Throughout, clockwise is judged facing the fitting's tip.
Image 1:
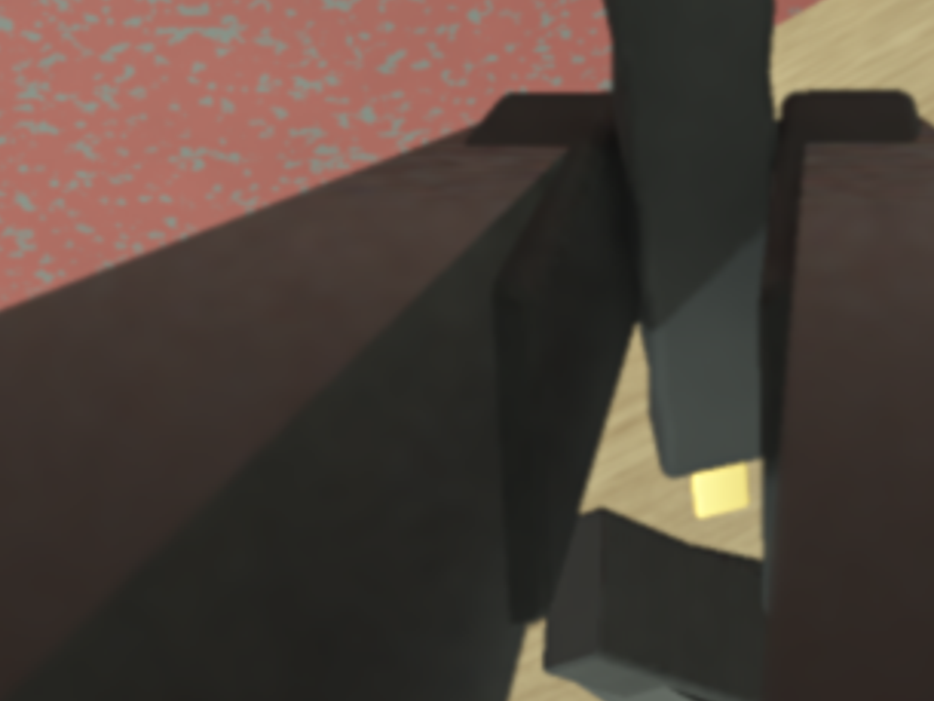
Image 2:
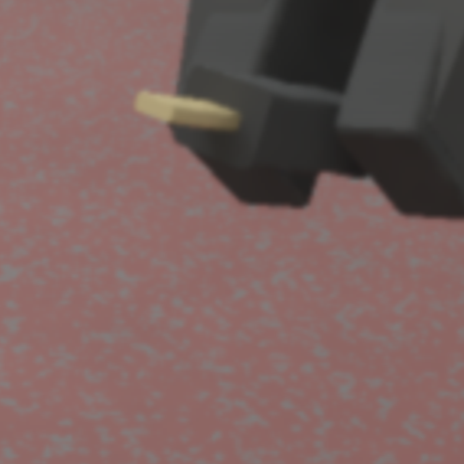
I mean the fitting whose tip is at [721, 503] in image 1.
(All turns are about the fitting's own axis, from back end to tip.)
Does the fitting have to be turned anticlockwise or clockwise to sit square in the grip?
Anticlockwise
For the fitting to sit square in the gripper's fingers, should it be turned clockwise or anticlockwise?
Anticlockwise
